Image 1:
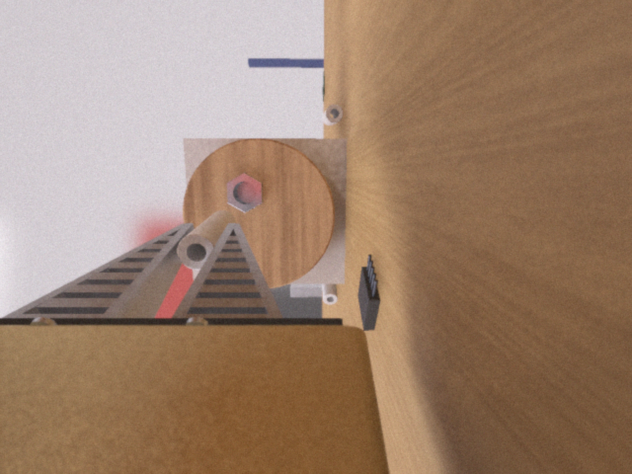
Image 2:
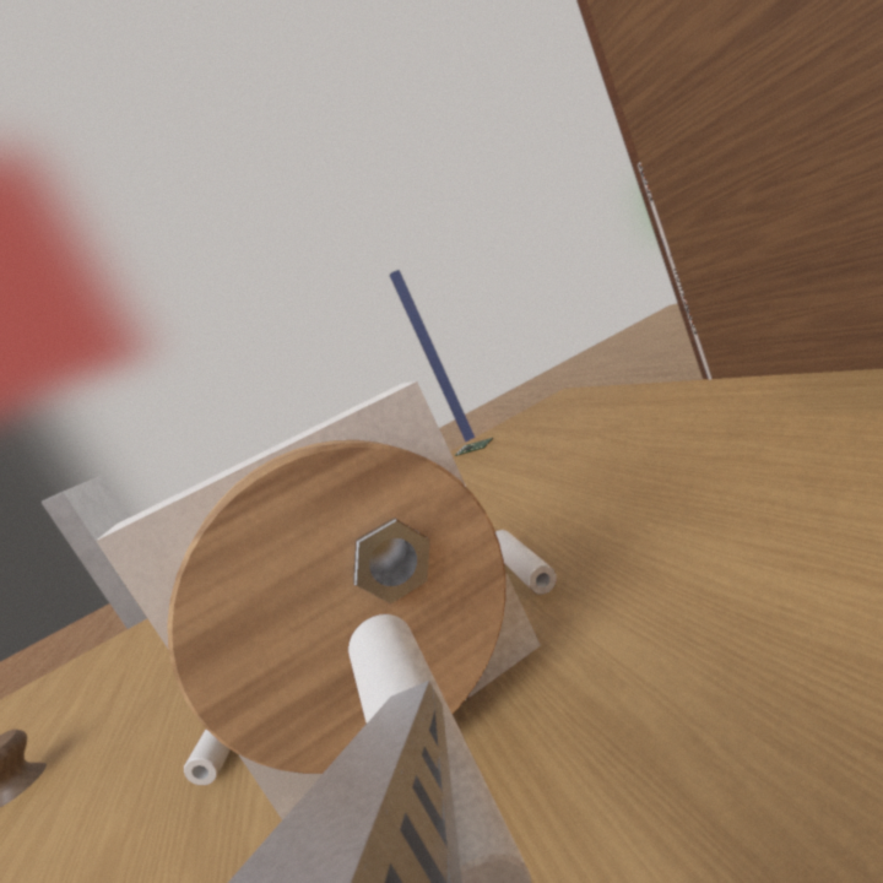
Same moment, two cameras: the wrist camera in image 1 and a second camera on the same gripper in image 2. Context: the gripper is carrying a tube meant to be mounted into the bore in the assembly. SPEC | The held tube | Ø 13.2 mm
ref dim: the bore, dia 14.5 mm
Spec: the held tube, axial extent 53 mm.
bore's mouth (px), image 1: (244, 192)
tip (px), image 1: (223, 222)
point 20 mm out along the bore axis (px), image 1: (237, 194)
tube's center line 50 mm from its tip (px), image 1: (198, 250)
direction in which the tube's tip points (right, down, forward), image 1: [-0.11, -0.24, 0.96]
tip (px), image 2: (381, 644)
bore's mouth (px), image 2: (393, 562)
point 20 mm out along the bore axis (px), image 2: (412, 585)
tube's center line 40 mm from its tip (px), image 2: (441, 810)
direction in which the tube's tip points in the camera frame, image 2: [-0.32, -0.16, 0.93]
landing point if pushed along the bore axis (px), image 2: (348, 577)
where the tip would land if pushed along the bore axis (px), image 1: (240, 213)
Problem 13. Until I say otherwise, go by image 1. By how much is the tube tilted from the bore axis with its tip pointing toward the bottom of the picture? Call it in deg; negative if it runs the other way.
-4
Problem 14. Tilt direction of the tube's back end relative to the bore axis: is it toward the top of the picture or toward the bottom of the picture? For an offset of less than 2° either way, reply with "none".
down
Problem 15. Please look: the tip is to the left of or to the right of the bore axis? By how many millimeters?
left, 3.1 mm
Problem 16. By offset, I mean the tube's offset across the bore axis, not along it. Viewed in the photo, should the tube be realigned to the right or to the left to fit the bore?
Right
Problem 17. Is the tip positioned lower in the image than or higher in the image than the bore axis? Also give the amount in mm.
lower, 13.4 mm
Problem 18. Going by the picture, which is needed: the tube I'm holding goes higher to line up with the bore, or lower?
higher
